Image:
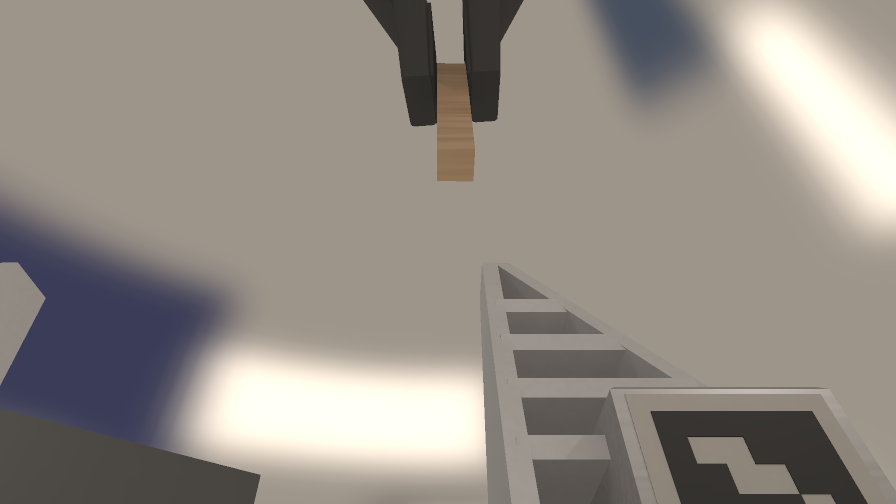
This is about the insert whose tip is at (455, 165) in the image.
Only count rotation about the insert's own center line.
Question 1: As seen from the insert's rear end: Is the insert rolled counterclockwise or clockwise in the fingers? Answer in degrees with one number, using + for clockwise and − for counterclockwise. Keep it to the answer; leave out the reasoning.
-4

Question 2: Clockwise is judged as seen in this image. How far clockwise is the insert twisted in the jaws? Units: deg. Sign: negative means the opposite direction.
4
